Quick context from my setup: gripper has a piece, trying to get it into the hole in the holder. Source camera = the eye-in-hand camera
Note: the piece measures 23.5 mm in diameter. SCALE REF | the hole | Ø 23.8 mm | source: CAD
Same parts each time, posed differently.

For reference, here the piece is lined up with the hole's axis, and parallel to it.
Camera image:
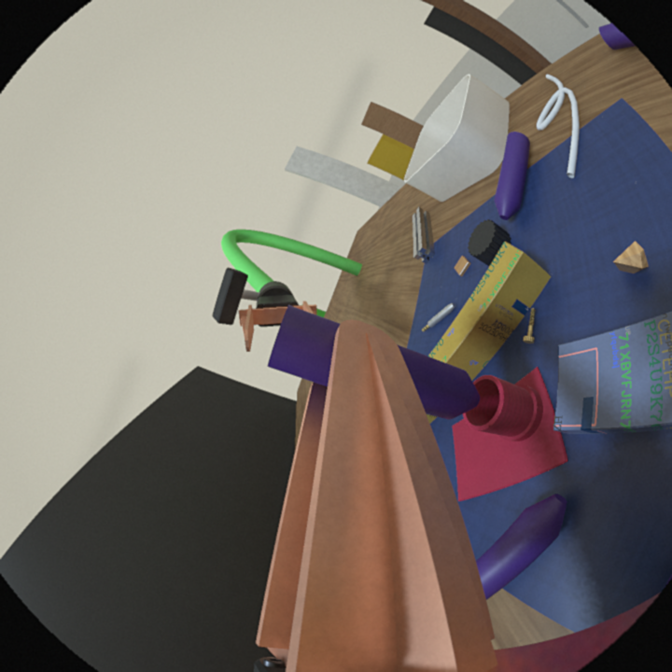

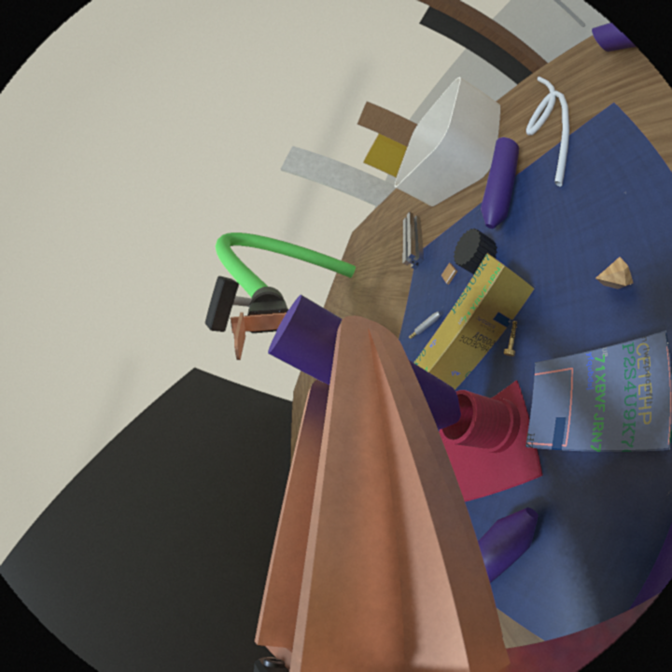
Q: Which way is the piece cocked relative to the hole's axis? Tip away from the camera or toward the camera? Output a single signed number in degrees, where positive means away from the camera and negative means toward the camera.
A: 8

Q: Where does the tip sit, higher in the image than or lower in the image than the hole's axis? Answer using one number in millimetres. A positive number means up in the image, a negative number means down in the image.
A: 0.0

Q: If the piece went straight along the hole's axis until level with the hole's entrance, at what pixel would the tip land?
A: (456, 416)

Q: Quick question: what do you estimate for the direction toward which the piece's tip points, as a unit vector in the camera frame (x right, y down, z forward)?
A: [0.83, 0.48, 0.30]

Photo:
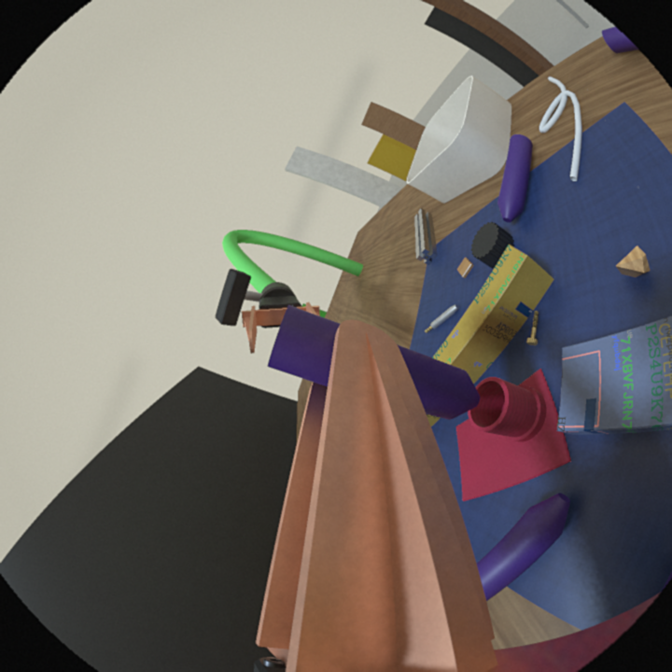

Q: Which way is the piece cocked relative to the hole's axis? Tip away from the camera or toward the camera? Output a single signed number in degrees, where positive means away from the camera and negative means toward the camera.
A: 0

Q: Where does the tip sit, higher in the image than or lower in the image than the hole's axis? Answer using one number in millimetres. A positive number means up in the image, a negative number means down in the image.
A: 0.0

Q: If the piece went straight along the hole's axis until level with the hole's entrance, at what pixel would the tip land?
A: (486, 403)

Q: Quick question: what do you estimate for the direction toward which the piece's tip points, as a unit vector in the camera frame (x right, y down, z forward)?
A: [0.93, 0.33, 0.18]

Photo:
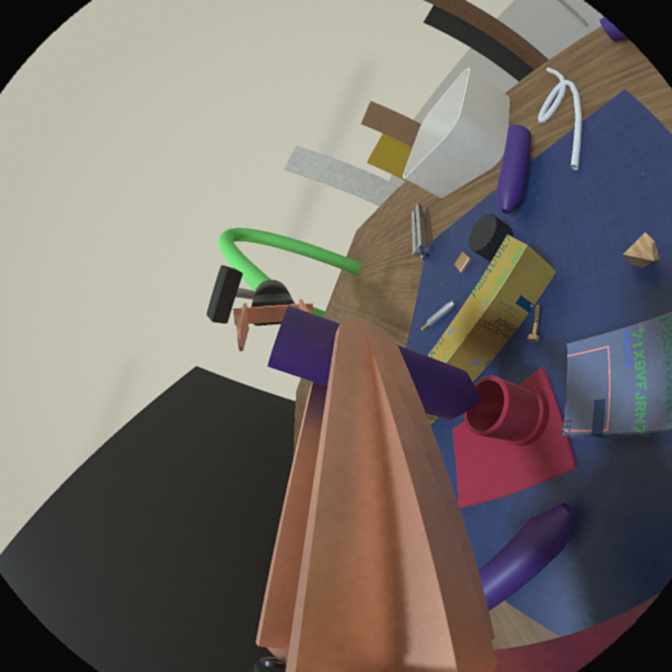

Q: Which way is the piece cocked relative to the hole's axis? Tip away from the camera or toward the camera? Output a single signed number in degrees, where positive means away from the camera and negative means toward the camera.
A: 0

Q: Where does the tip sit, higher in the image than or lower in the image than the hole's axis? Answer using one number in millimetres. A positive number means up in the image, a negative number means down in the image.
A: 0.9

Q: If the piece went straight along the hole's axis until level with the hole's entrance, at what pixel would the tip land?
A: (474, 400)

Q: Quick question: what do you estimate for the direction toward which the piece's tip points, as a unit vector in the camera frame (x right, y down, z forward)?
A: [0.93, 0.33, 0.18]

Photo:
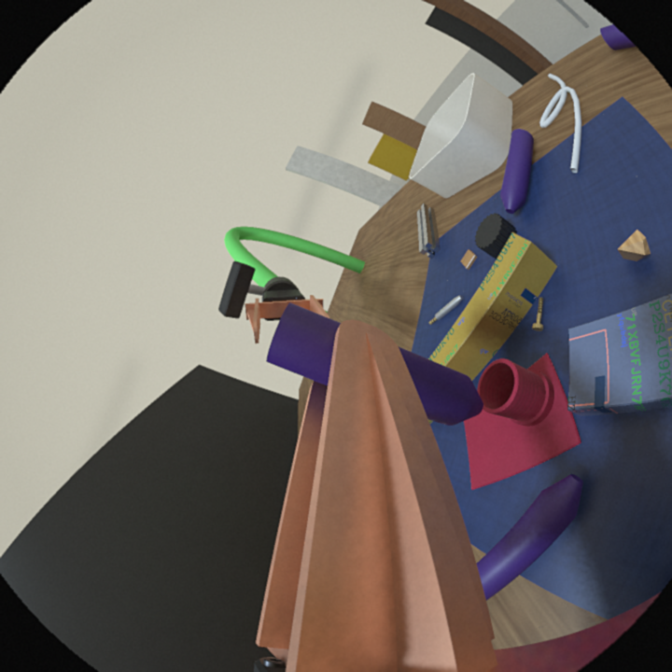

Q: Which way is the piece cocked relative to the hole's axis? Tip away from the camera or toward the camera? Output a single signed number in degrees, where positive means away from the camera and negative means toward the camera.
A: -4

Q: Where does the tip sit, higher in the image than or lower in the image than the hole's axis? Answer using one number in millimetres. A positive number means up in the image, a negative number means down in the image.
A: -12.7

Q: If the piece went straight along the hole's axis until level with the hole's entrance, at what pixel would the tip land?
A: (492, 411)

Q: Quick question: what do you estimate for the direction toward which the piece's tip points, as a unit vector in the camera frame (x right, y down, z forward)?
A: [0.92, 0.37, 0.11]

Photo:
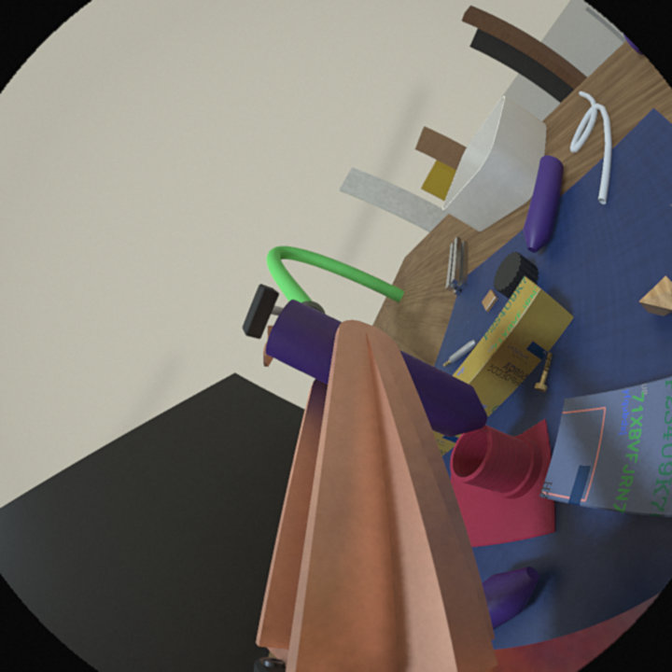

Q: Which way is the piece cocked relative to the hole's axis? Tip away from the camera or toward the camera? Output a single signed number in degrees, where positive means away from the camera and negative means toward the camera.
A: 0

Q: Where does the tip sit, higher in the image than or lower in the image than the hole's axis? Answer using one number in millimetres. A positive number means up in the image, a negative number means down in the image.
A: 14.9

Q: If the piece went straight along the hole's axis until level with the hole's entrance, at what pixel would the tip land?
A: (485, 422)

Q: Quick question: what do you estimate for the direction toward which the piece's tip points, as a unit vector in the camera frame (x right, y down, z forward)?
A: [0.90, 0.43, -0.01]
